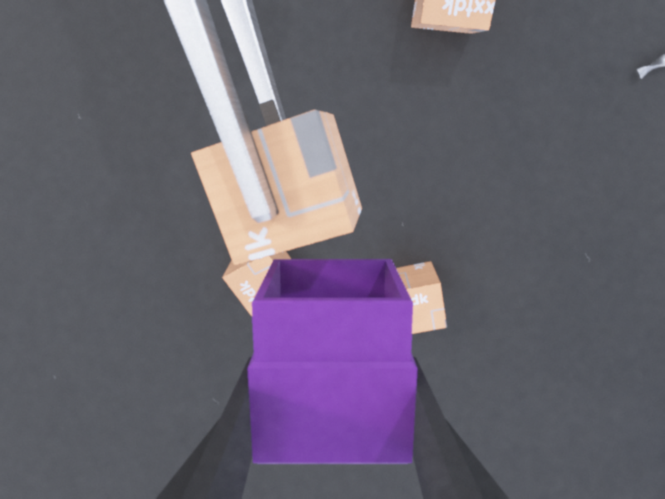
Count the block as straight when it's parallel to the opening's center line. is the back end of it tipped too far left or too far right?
left
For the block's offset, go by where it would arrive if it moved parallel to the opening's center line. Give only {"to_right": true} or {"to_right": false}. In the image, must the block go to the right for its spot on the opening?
{"to_right": true}
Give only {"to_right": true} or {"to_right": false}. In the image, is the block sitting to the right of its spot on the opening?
{"to_right": false}
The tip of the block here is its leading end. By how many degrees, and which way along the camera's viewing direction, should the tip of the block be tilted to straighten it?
2° away from the camera
